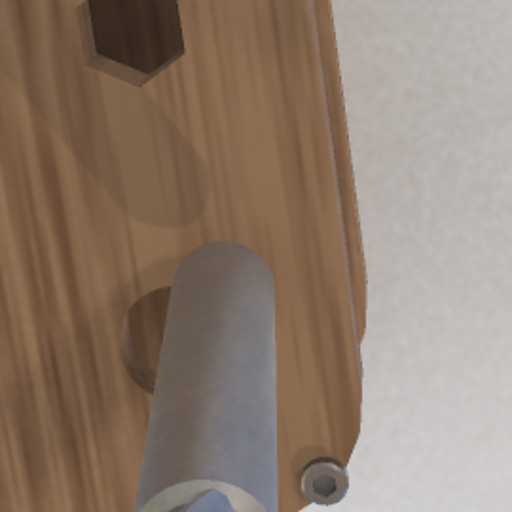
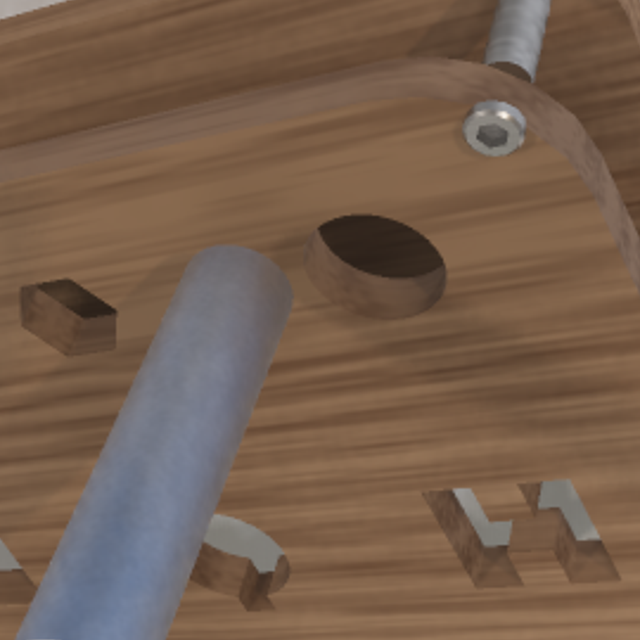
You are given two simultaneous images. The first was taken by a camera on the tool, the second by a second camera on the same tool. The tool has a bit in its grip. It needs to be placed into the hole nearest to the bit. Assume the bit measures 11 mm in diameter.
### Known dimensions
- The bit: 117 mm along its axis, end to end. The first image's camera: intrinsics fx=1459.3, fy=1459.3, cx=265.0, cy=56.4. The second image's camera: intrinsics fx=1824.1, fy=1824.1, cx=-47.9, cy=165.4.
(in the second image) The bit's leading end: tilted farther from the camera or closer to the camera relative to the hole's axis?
farther
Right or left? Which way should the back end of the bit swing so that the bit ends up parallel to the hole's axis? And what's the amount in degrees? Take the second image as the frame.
2° right
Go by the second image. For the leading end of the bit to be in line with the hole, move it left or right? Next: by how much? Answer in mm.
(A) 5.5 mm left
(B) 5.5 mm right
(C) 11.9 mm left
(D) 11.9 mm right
D
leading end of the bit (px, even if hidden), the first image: [223, 285]
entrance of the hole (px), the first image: [180, 344]
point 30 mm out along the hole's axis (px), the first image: [135, 473]
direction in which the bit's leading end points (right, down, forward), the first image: [0.00, -0.22, 0.98]
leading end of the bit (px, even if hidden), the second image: [241, 282]
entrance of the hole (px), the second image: [373, 268]
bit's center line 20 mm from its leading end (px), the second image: [183, 418]
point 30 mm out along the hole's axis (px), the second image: [308, 497]
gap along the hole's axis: 7.7 mm
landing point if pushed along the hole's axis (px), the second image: [259, 230]
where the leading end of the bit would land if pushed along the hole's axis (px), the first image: [231, 260]
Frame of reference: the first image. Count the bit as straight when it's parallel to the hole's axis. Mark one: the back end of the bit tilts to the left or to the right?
right
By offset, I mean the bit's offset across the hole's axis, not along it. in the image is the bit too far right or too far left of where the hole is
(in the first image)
too far right
